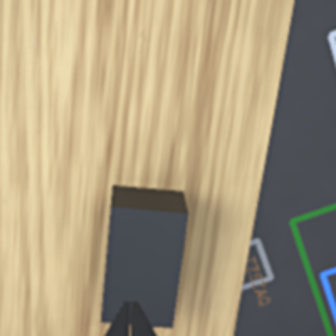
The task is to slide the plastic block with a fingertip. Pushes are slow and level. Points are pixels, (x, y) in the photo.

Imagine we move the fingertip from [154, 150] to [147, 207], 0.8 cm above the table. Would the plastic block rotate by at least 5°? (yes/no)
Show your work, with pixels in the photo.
In the photo, it goes mostly down.
The center of mass is at [142, 256]. Projected to the push's height, it's at [142, 250].
The push's line passes through the center of mass.
Pushing down, through the center of mass, slides it with almost no turn.
Answer: no
